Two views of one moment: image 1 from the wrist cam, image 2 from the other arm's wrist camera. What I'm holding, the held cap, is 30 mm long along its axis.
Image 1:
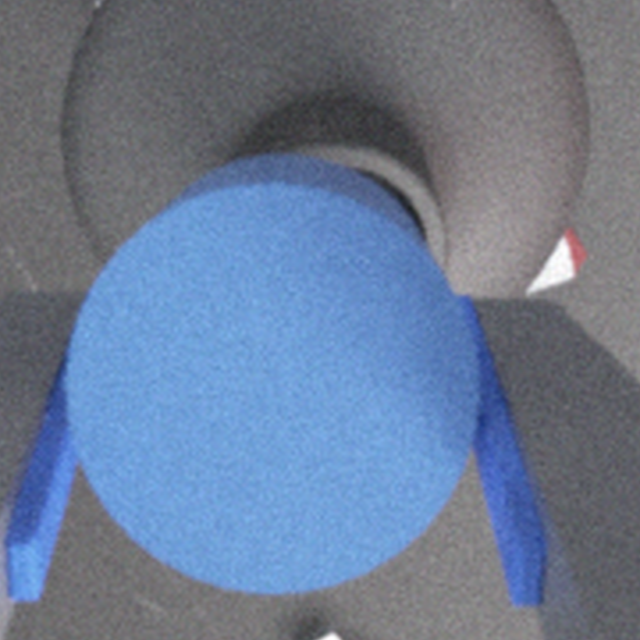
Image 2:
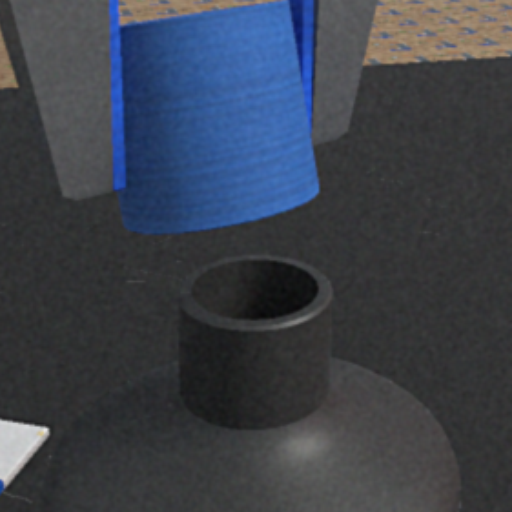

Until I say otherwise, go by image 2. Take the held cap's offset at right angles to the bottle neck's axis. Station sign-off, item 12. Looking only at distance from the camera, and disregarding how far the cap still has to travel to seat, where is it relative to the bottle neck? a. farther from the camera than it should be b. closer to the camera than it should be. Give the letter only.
b
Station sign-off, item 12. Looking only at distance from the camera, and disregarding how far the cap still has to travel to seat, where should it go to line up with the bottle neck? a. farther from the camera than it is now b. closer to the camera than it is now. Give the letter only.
a
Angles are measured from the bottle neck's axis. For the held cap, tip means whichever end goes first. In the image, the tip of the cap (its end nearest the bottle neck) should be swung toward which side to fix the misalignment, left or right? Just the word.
left
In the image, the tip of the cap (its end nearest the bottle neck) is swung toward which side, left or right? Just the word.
right
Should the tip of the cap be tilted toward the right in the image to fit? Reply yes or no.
no
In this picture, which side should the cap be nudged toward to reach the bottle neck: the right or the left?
It should be nudged toward the right.
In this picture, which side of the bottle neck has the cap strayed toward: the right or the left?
It has strayed toward the left.
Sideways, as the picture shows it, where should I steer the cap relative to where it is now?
Further right
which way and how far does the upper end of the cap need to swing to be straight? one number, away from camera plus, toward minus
-12°
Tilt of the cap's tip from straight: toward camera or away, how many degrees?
Toward, 12°
